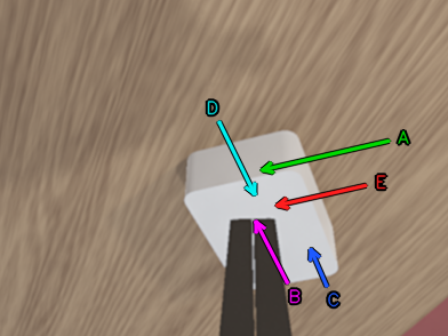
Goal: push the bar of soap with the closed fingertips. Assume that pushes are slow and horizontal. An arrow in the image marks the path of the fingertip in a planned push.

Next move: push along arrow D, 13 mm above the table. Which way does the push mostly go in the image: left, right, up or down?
down

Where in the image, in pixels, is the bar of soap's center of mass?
(265, 216)

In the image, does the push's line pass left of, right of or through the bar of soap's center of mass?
Through it

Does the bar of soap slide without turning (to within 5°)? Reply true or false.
true
